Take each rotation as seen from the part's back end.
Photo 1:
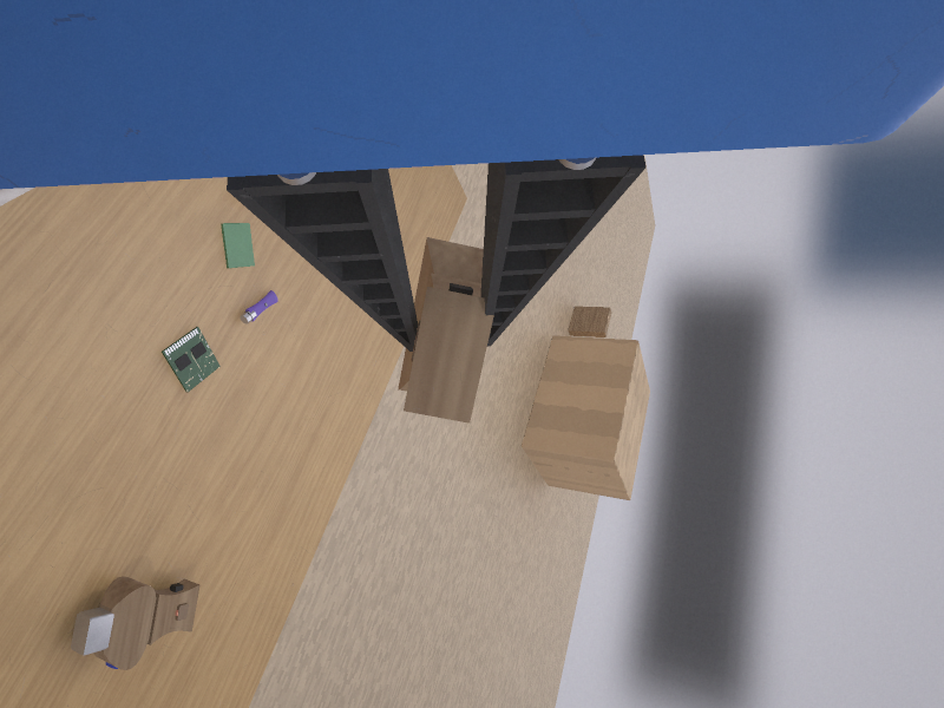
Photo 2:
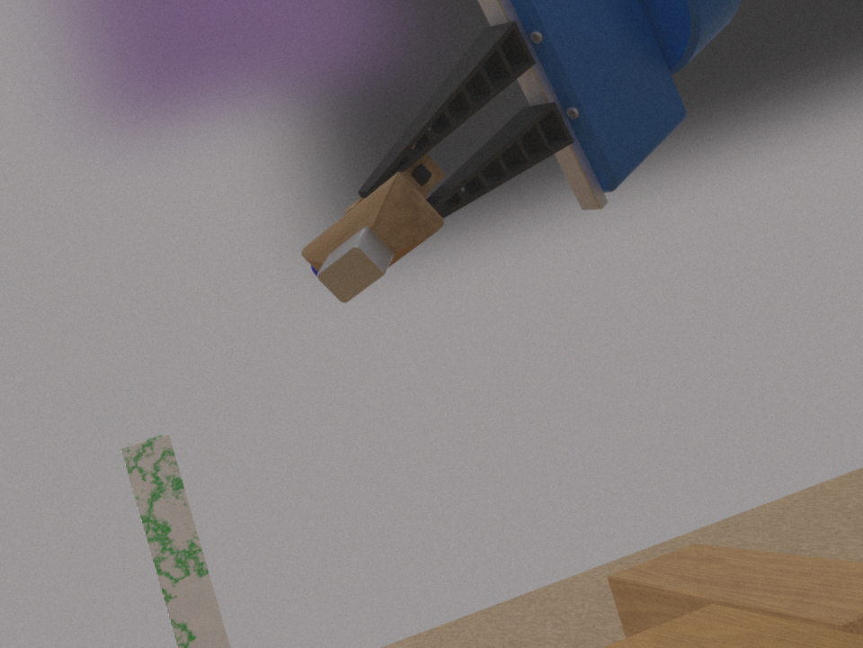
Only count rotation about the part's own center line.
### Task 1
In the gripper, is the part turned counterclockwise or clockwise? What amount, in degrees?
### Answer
clockwise, 15°
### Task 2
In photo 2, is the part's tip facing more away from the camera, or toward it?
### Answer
toward
